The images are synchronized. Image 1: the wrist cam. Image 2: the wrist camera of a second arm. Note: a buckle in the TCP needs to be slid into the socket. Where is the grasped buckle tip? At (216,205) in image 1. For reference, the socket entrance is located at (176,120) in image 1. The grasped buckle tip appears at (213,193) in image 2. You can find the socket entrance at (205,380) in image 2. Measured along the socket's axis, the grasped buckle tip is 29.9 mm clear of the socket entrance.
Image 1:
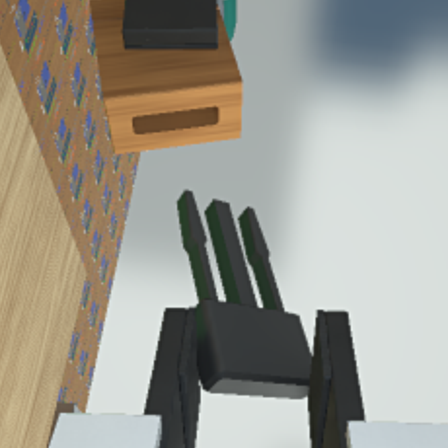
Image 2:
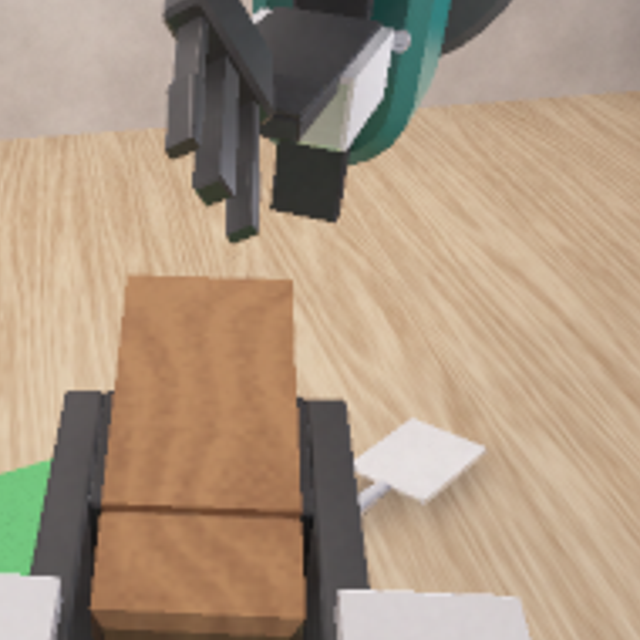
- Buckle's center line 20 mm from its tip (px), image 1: (234,275)
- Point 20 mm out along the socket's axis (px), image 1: (189,177)
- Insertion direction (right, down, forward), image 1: [-0.19, -0.84, 0.51]
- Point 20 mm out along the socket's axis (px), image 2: (209,268)
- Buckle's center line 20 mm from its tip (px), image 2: (217,107)
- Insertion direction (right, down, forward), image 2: [-0.06, 0.76, -0.64]
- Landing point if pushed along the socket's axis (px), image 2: (207,353)
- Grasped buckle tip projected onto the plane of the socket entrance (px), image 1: (194,117)
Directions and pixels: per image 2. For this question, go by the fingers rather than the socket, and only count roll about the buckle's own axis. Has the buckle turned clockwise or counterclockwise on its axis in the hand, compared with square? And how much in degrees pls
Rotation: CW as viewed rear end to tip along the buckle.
33° clockwise
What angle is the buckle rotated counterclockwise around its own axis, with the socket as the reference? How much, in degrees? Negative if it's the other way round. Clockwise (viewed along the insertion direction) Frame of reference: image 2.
-31
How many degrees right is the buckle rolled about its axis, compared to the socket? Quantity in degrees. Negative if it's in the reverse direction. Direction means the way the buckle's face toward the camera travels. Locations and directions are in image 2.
-31
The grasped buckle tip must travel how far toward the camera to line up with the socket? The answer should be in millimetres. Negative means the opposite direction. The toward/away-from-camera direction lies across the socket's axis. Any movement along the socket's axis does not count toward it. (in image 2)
-5
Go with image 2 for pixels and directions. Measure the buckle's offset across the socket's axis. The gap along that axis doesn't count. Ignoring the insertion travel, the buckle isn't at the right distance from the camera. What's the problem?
It's too close to the camera.
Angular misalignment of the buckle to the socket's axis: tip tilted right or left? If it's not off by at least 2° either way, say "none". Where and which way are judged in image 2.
none
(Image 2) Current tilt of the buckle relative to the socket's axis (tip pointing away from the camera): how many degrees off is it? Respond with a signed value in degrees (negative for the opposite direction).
1
